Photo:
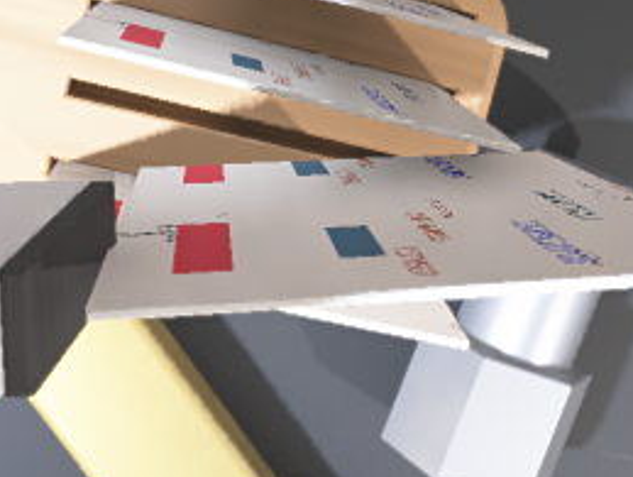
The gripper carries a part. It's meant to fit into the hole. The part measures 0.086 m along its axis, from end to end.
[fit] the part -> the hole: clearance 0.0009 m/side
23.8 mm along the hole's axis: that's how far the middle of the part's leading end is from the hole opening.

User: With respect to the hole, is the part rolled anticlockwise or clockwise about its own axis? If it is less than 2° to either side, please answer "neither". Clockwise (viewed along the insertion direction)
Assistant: anticlockwise
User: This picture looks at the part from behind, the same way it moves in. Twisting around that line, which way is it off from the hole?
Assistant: Counterclockwise.
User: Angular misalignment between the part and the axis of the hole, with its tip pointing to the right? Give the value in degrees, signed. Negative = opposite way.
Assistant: -0.1
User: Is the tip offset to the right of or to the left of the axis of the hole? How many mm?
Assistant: right, 11.1 mm
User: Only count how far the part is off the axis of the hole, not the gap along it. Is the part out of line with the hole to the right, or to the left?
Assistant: right
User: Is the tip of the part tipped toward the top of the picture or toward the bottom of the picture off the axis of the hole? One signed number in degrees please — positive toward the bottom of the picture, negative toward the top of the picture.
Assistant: 3.3
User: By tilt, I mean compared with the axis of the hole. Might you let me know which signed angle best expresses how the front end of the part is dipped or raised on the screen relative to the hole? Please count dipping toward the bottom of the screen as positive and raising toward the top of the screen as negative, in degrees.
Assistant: +3.3°
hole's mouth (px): (256, 131)
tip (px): (346, 162)
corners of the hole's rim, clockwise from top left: (70, 77), (436, 164), (431, 181), (66, 95)
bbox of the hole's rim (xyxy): [66, 77, 436, 181]
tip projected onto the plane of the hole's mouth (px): (330, 135)
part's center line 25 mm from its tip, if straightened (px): (366, 198)
